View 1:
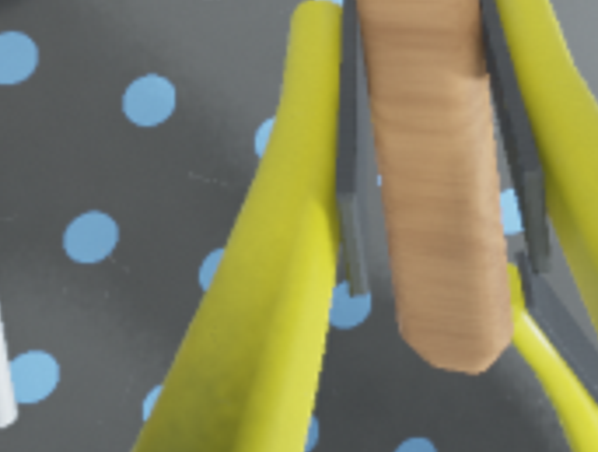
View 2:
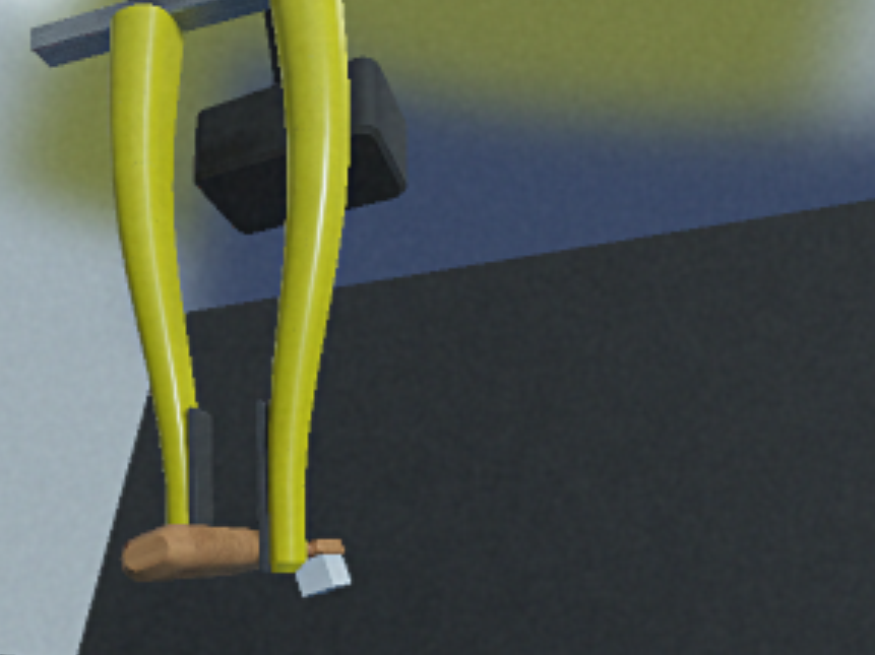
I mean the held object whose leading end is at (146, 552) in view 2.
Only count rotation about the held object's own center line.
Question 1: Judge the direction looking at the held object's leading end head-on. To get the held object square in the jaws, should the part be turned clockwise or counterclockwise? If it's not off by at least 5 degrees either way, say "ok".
Clockwise
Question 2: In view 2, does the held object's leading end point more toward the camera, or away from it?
Toward
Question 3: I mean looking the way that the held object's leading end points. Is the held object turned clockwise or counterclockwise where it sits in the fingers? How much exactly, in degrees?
Clockwise, 18 degrees
